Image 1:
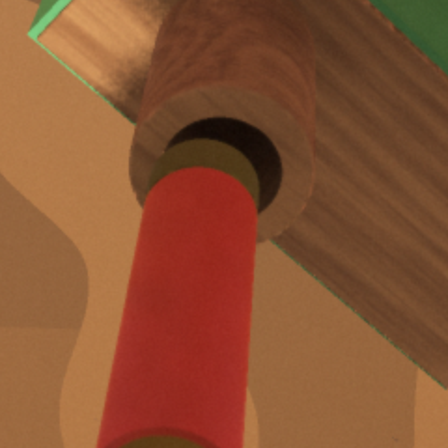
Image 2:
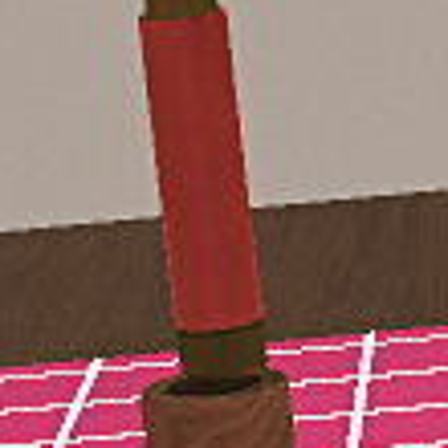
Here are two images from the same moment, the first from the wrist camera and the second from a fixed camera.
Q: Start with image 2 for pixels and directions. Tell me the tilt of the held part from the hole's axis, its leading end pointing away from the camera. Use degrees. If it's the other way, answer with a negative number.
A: 0
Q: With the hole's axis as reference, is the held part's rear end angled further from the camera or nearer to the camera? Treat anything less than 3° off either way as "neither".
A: neither
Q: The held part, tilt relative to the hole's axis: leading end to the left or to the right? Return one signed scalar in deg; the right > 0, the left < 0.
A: 0
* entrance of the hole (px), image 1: (221, 172)
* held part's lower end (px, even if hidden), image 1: (204, 184)
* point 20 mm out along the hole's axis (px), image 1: (212, 251)
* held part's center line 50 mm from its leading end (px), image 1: (173, 420)
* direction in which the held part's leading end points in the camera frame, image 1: [0.09, -0.54, 0.84]
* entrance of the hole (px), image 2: (213, 384)
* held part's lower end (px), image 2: (225, 370)
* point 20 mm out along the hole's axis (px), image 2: (199, 267)
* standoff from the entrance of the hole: 2.2 mm
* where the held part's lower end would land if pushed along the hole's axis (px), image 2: (226, 383)
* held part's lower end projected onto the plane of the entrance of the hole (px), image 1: (205, 176)
